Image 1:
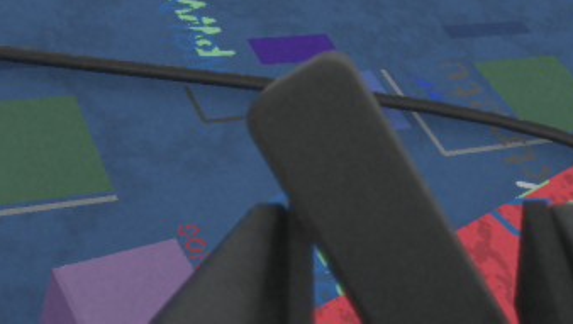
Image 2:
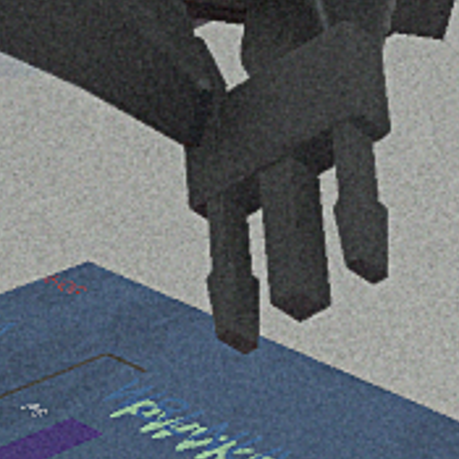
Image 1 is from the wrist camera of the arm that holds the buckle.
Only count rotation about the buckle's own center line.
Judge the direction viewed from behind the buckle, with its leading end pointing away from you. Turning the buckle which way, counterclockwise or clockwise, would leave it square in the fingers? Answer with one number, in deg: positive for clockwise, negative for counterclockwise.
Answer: +31
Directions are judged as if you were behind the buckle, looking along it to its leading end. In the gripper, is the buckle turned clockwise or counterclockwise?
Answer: Counterclockwise
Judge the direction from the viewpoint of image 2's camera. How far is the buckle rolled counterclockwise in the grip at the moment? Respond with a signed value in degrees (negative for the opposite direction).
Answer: -31
